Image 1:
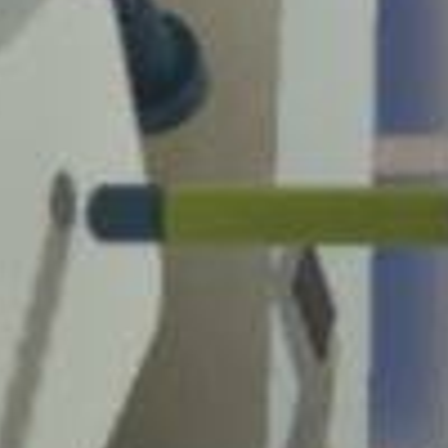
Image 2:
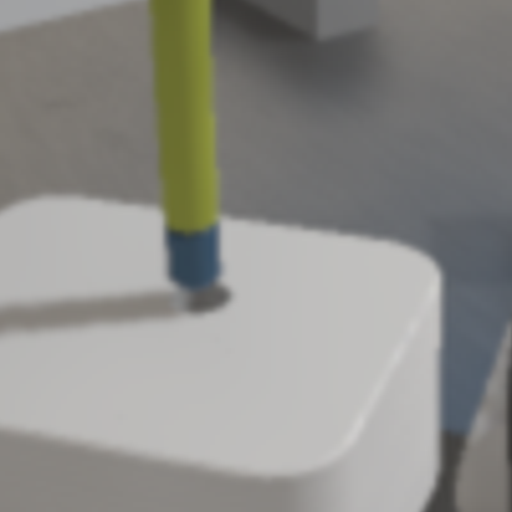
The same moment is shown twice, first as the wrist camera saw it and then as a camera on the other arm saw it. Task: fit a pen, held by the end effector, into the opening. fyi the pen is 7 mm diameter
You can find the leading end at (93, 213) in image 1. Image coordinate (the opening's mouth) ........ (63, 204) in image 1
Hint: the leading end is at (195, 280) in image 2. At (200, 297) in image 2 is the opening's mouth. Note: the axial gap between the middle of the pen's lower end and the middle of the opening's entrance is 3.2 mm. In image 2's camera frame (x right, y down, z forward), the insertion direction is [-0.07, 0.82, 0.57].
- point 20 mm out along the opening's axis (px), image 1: (236, 204)
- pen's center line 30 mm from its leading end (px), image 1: (352, 215)
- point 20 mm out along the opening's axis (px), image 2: (191, 157)
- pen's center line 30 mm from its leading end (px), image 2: (181, 63)
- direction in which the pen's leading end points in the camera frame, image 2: [-0.07, 0.81, 0.58]
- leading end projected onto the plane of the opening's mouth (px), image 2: (196, 301)
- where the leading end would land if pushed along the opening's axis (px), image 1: (65, 213)

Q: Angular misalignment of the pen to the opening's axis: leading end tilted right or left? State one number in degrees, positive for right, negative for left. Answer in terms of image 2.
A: 0

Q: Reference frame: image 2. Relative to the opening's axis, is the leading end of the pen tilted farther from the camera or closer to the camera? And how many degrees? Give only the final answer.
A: farther, 1°
